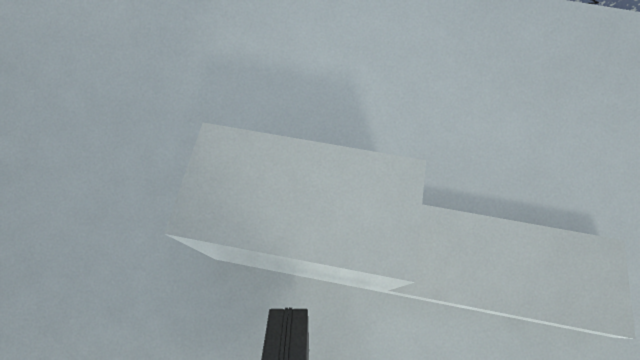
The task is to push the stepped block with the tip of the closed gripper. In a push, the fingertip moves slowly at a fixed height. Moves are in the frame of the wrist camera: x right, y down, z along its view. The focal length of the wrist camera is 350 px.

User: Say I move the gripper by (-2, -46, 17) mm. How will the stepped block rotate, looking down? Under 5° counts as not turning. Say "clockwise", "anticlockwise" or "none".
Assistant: clockwise

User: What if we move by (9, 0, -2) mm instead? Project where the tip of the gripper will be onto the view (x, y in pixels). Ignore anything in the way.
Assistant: (317, 331)
